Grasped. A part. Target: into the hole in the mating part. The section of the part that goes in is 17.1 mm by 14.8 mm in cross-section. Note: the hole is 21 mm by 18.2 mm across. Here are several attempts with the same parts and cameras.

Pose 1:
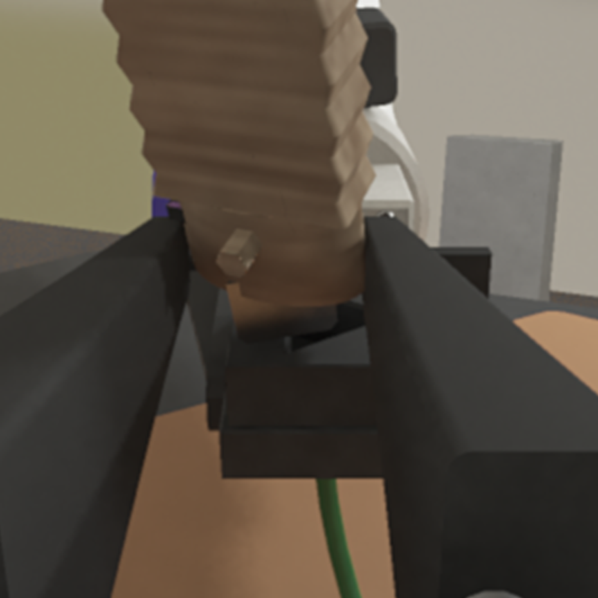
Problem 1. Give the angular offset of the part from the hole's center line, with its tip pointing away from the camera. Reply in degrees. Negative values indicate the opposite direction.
11

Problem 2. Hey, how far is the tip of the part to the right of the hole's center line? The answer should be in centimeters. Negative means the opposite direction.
-0.7

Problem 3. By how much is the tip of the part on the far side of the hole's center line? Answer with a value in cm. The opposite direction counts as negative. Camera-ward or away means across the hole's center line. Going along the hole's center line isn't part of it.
-0.4
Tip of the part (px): (286, 319)

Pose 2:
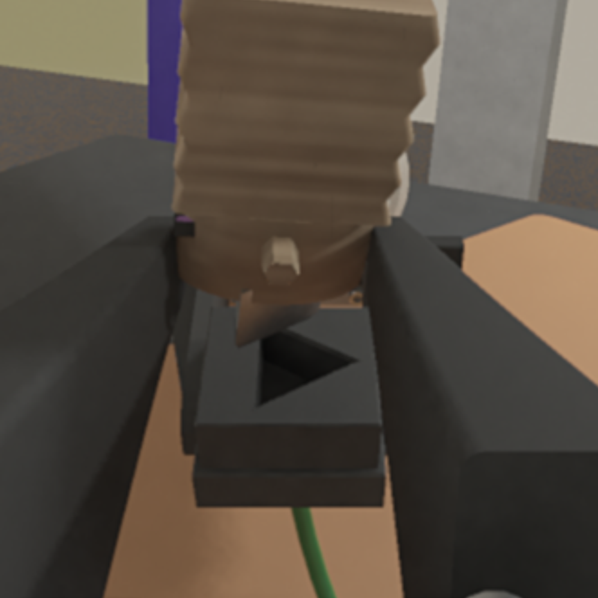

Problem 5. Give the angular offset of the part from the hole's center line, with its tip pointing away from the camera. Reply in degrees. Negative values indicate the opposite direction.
3

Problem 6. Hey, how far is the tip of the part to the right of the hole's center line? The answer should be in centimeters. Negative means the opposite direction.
-0.5

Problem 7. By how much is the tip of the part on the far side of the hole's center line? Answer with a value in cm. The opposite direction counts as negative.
-0.2
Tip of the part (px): (262, 316)

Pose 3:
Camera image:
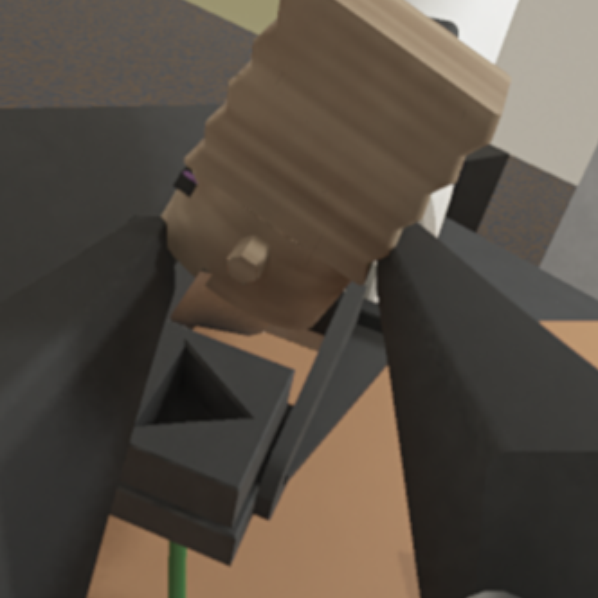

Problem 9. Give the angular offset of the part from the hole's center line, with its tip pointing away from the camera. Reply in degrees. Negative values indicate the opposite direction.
3

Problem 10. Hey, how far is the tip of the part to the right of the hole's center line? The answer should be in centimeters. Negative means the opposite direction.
0.2

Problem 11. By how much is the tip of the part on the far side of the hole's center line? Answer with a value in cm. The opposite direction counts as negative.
0.2
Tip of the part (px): (209, 309)

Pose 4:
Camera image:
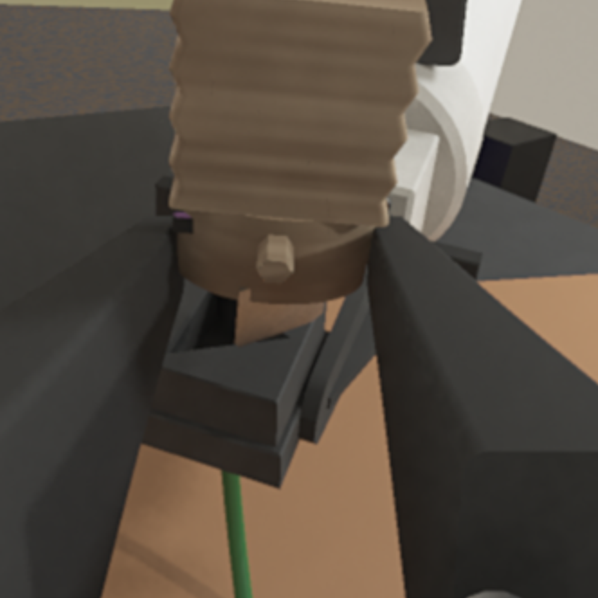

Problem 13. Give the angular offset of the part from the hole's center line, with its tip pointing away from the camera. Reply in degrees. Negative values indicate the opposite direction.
1

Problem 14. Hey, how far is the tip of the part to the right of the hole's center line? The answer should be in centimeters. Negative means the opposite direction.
0.8

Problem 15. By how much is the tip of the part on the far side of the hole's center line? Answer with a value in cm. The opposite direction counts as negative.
-0.8
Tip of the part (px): (265, 317)

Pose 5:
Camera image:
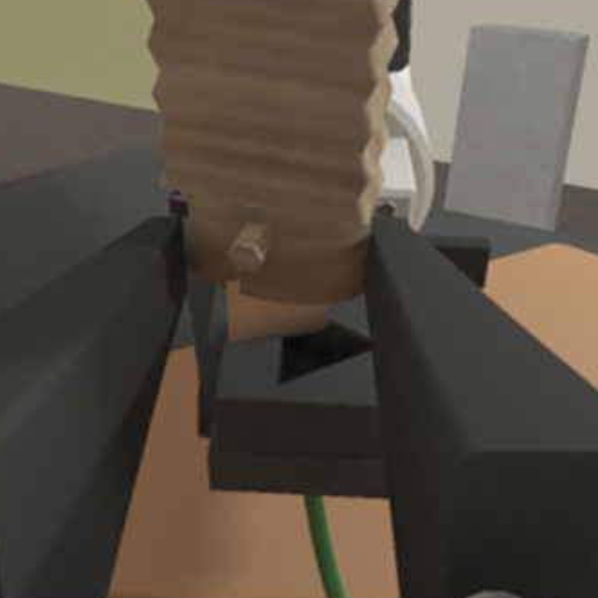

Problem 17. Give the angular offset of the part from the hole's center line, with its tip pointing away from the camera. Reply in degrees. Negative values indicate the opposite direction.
0

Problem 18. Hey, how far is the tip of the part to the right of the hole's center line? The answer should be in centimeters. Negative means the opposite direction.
-0.7

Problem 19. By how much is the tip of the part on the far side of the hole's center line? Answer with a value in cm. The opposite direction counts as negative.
-0.3
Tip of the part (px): (273, 321)

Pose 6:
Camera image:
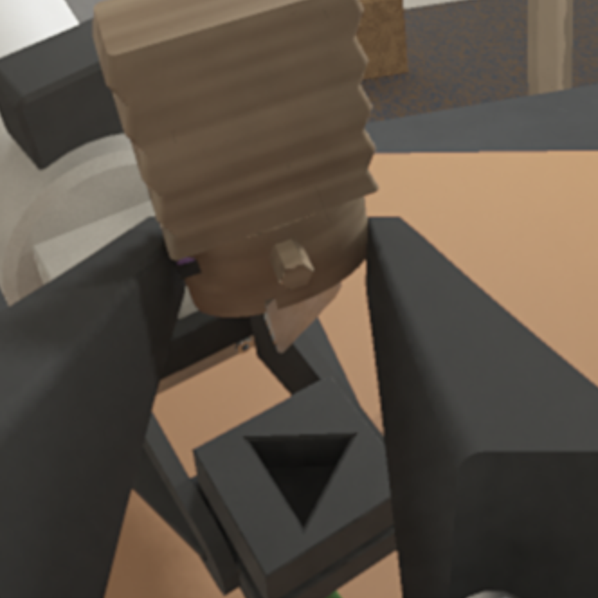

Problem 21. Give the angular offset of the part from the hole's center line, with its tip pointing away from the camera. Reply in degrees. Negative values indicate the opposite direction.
1

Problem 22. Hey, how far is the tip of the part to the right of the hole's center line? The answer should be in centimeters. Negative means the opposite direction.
-0.2

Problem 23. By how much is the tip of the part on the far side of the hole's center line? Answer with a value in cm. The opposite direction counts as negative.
1.2
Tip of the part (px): (291, 313)

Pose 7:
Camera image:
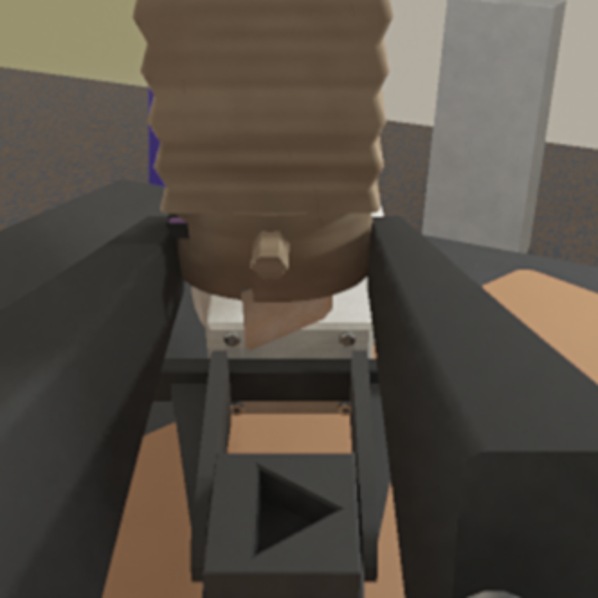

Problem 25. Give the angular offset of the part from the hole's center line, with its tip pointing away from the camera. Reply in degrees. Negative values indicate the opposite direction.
0

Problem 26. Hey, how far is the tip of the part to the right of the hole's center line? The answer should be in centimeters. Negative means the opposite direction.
0.0

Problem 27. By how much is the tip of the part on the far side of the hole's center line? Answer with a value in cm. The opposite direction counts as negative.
0.0
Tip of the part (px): (276, 319)

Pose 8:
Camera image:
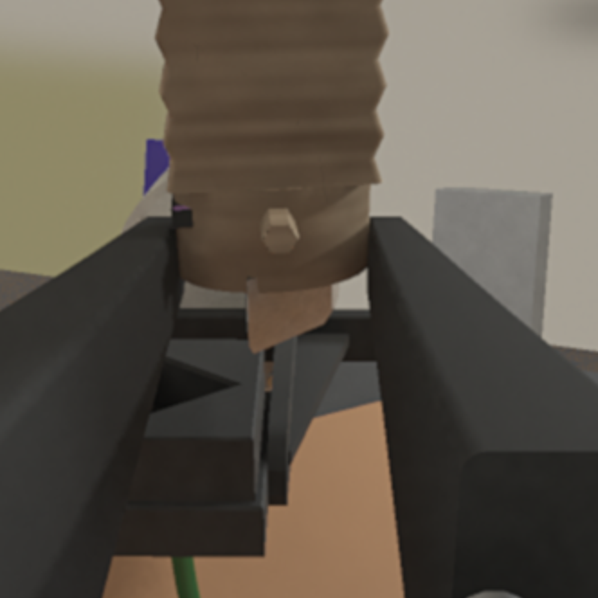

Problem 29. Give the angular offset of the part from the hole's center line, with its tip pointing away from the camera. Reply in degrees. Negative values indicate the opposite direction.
3

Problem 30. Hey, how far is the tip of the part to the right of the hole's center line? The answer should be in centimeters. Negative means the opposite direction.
1.9
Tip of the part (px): (275, 326)
